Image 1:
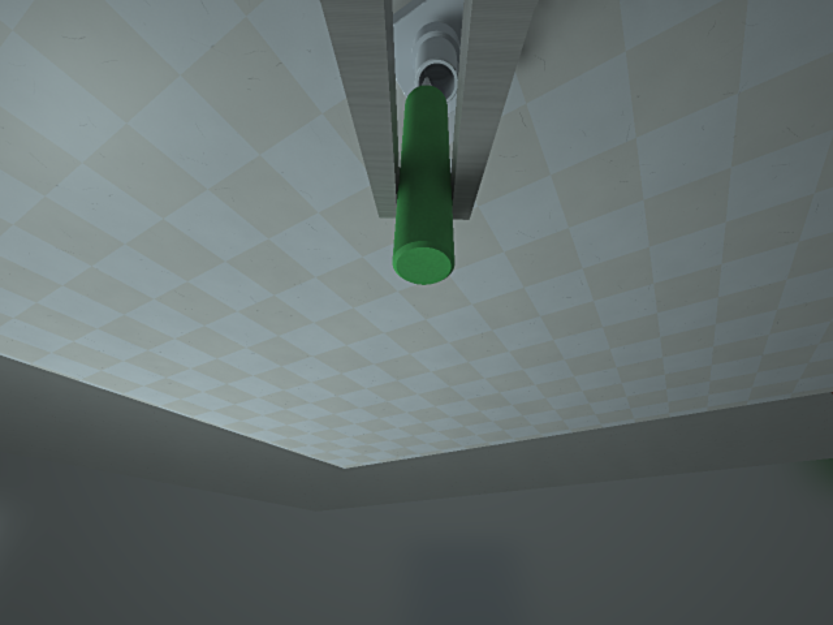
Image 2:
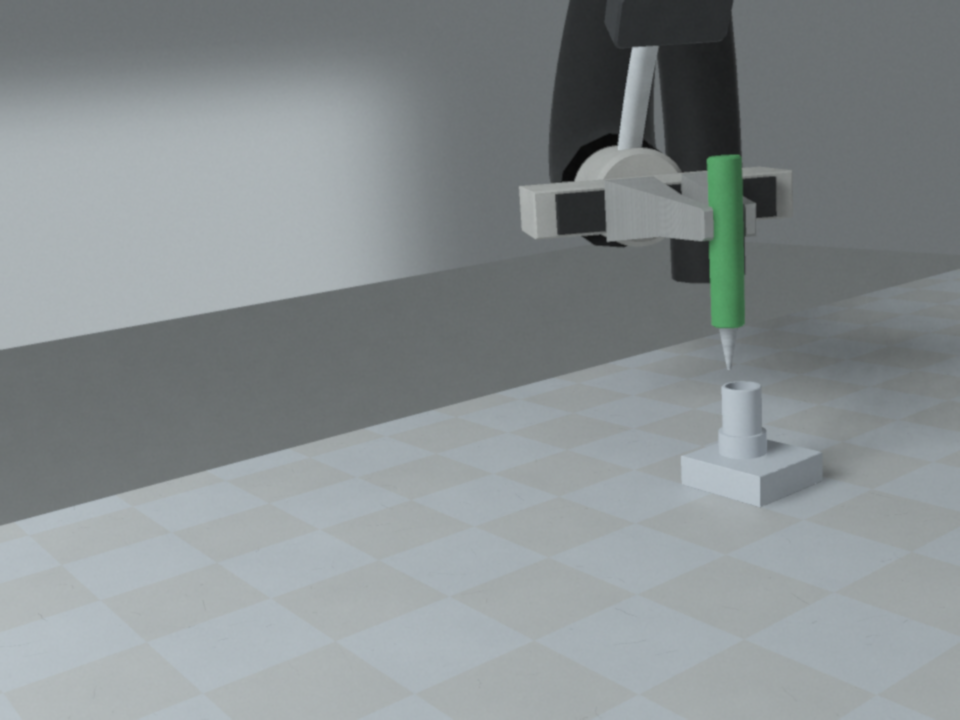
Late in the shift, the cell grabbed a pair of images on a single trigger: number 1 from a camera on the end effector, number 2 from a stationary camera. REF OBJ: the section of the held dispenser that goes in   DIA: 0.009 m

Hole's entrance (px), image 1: (436, 83)
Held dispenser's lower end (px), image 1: (426, 79)
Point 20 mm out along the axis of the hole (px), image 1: (437, 107)
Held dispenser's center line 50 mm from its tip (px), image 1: (425, 151)
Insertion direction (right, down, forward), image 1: [0.00, -0.82, 0.57]
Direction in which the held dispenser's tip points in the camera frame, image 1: [0.00, -0.82, 0.57]
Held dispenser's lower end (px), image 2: (729, 369)
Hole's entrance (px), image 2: (741, 385)
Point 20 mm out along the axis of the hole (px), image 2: (740, 344)
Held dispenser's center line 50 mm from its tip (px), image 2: (726, 265)
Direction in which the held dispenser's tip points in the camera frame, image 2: [0.07, 0.97, 0.22]
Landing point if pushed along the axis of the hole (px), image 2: (729, 384)
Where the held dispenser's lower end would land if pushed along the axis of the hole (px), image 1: (426, 71)

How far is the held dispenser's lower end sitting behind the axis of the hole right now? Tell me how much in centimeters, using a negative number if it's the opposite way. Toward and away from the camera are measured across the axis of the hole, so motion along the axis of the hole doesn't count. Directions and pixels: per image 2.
0.3

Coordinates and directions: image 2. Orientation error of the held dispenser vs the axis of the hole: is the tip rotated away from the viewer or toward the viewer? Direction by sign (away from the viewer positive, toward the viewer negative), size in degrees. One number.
0

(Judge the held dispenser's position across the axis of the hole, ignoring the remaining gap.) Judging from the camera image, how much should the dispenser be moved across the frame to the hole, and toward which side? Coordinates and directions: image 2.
5 mm toward the right

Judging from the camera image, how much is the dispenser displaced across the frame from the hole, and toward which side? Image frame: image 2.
5 mm toward the left

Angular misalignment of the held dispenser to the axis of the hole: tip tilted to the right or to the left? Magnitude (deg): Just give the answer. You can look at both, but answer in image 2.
0°
